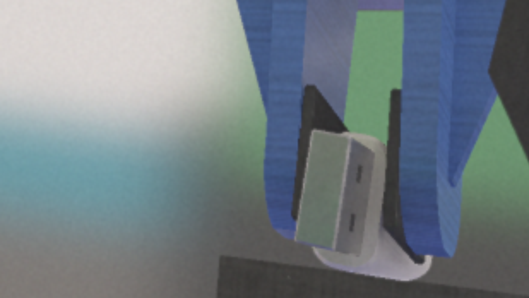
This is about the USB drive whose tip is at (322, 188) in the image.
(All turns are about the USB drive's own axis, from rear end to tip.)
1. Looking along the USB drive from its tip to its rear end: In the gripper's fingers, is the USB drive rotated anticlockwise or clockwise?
Clockwise
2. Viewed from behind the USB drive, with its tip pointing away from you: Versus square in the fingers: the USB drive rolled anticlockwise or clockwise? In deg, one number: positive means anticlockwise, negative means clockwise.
6
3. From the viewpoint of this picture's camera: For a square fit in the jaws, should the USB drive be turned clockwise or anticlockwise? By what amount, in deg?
Anticlockwise, 6 degrees
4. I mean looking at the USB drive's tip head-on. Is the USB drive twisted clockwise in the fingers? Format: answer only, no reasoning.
Yes
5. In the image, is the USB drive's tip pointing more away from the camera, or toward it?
Toward
